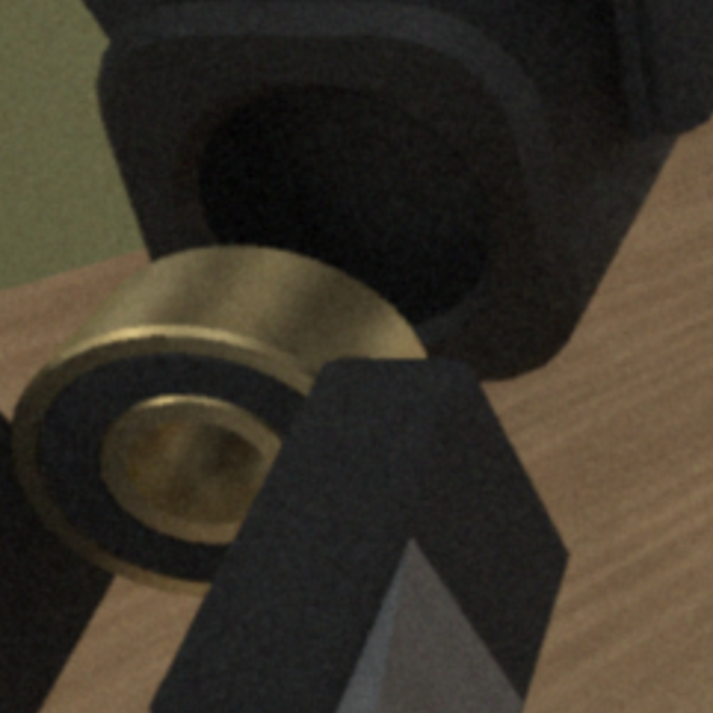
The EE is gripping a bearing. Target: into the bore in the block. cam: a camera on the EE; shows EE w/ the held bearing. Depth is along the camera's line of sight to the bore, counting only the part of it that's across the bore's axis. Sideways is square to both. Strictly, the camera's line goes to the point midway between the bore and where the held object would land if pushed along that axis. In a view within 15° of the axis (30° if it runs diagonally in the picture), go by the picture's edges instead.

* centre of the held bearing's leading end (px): [264, 382]
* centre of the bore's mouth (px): [337, 224]
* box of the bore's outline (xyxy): [189, 98, 483, 339]
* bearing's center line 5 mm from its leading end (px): [217, 449]
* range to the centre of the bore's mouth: 9.5 cm
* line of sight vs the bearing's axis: 46°
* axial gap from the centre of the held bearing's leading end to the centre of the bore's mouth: 11.7 mm
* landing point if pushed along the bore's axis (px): [370, 253]
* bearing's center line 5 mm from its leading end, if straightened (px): [208, 450]
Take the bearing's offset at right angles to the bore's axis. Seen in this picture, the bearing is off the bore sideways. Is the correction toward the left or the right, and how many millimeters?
Toward the left, 2.6 mm
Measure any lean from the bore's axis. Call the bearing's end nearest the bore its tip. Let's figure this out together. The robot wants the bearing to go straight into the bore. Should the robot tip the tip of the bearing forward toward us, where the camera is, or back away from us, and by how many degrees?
Forward toward us, 4 degrees.
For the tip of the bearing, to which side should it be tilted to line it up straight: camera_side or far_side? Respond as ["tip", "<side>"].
["tip", "camera_side"]
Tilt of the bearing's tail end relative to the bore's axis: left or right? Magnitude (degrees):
right, 4°
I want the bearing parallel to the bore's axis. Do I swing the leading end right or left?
right
